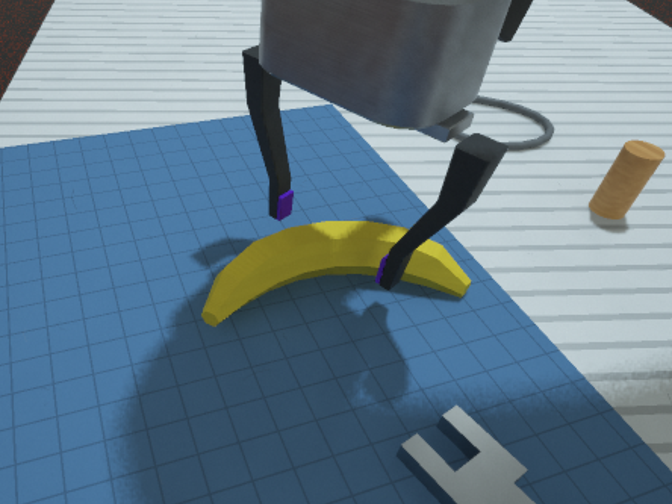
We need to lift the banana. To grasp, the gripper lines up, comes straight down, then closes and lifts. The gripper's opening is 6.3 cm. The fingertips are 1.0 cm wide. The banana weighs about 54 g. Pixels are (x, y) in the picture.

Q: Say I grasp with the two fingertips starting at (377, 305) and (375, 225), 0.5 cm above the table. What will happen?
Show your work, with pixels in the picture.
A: Way in: clear.
The fingers overlap it by 2.0 cm from their tips.
Width at the pads: 2.7 cm
Once gripped, the pads press on it head-on.
Weight: about 54 g
Center of mass: (330, 259), 2.7 cm horizontally from the middle of where it's gripped
The pads can hold that.
Answer: It's held firmly, and lifts cleanly.
